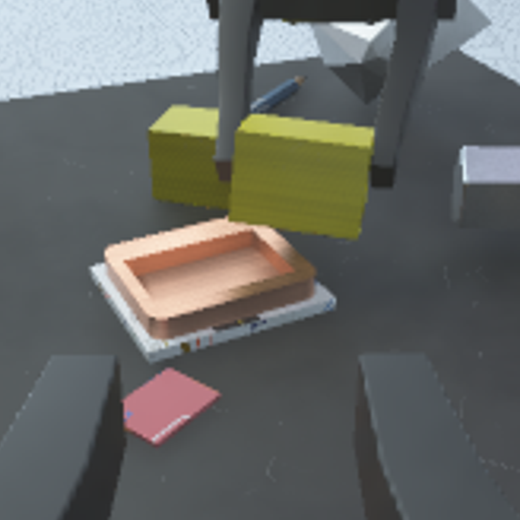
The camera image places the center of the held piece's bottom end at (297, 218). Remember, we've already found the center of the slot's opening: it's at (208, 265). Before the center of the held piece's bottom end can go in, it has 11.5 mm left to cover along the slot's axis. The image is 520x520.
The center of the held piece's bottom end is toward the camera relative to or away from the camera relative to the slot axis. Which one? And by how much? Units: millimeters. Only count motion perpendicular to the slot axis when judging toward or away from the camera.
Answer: Can't tell exactly from this view: somewhere between 7.0 mm away and 17.0 mm away. A closer look or another angle would help.
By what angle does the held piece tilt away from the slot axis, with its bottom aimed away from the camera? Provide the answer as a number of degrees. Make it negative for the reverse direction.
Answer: -9
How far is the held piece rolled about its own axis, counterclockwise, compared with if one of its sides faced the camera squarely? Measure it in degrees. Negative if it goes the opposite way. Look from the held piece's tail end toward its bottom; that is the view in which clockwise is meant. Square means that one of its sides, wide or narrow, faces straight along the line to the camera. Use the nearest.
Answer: -6
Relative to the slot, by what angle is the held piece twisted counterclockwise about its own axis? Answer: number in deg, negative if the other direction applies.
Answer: -37
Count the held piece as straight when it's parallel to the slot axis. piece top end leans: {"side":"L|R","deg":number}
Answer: {"side":"R","deg":6}
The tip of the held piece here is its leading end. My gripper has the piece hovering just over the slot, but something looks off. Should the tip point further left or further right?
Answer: Further right.
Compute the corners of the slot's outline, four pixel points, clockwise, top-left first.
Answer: (123, 260), (251, 228), (295, 270), (158, 308)
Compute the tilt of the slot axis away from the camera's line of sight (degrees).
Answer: 59
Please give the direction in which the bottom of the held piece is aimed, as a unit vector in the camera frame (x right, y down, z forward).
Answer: [-0.08, 0.89, 0.45]
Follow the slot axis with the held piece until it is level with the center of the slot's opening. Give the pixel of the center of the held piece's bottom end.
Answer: (297, 244)
